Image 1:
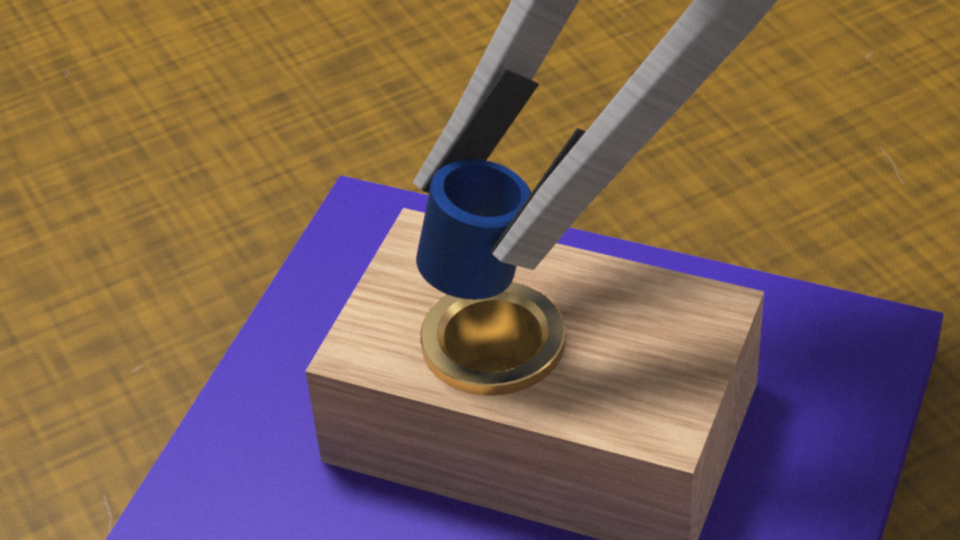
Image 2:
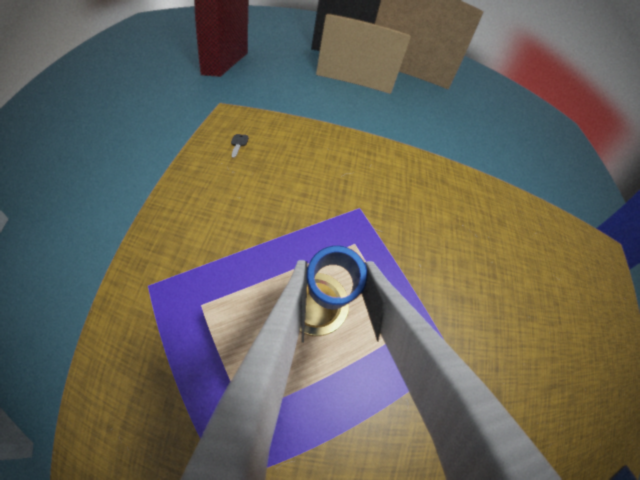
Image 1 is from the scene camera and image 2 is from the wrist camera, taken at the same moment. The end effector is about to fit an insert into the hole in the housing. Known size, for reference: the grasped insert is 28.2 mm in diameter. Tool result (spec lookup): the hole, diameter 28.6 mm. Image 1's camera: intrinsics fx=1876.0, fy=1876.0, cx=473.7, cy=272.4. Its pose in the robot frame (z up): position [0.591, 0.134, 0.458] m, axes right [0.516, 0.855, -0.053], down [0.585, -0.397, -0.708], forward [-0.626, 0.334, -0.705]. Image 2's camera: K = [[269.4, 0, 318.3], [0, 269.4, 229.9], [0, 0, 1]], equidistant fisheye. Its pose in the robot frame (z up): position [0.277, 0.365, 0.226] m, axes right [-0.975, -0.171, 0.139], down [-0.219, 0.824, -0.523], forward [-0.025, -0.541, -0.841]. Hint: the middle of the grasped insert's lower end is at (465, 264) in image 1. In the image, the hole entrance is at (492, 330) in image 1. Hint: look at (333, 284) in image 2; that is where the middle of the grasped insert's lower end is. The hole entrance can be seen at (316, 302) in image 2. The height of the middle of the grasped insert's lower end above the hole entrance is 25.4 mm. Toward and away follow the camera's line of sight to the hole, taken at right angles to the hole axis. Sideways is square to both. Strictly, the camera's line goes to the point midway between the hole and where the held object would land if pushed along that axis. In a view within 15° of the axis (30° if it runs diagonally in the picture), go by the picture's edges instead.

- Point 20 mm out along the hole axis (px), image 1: (489, 282)
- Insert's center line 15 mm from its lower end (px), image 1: (474, 225)
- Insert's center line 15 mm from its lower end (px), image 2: (335, 279)
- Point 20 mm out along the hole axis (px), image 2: (321, 292)
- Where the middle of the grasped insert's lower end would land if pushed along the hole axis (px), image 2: (325, 297)
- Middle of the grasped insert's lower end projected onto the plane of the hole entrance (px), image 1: (470, 326)
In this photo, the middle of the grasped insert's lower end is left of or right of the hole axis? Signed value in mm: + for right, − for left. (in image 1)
-6.3
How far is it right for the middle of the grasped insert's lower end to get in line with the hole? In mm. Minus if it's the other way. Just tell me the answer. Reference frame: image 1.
6.3
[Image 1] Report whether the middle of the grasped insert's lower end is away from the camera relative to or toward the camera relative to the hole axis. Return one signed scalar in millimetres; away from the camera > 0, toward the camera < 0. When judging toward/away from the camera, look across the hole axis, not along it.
2.2
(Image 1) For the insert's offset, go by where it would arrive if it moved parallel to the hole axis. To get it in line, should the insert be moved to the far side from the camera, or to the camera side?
To the camera side, 2.2 mm.
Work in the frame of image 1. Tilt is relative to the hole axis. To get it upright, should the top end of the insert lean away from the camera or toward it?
toward
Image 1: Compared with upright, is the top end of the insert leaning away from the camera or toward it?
away
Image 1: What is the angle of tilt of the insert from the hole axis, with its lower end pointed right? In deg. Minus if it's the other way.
-12.9
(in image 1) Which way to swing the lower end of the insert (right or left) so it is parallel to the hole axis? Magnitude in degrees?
12.9° right
